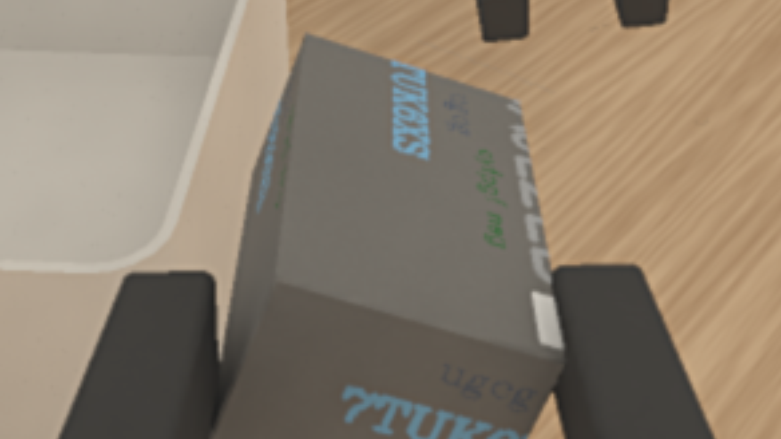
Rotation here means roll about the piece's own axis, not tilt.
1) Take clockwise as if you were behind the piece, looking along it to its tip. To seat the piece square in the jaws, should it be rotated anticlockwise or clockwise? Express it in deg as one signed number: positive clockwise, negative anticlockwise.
-20
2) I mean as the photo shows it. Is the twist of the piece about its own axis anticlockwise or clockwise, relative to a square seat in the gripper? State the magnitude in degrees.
clockwise, 20°
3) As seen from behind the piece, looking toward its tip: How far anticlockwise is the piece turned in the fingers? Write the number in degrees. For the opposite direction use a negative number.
-20
